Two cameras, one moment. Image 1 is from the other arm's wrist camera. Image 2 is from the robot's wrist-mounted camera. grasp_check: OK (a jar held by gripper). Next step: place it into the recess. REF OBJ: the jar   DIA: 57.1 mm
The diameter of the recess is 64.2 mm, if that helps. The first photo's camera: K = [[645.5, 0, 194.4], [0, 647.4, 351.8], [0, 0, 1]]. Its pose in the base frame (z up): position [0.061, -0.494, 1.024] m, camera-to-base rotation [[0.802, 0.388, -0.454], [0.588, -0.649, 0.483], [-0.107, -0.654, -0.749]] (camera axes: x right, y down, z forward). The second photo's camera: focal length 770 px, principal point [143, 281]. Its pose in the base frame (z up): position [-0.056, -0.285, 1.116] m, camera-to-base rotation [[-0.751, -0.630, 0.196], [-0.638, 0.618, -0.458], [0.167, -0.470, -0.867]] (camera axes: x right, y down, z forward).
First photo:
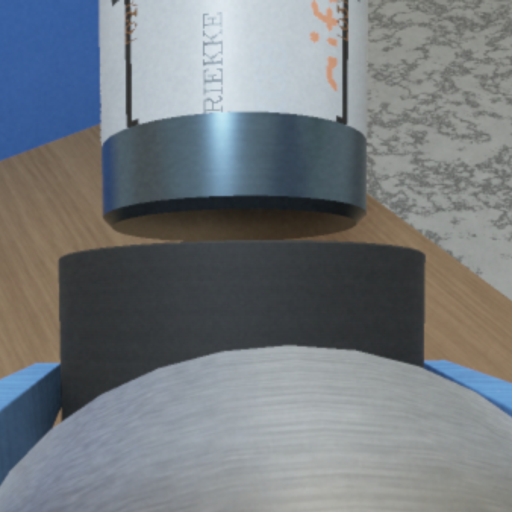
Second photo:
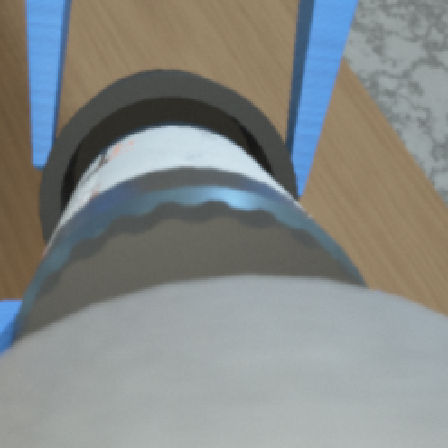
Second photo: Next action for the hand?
Shift the jar 2.7 mm toward the top of the picture. Then guide it straight in.
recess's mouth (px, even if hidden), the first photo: [238, 260]
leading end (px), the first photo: [233, 228]
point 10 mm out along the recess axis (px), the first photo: [238, 213]
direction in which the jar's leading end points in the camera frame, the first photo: [0.01, 1.00, 0.06]
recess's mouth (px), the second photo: [168, 208]
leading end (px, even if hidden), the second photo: [171, 222]
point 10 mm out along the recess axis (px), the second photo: [169, 215]
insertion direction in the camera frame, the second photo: [0.00, -0.29, 0.96]
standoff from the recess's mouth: 7.2 mm
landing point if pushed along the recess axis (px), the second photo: [170, 217]
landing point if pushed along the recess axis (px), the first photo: [233, 261]
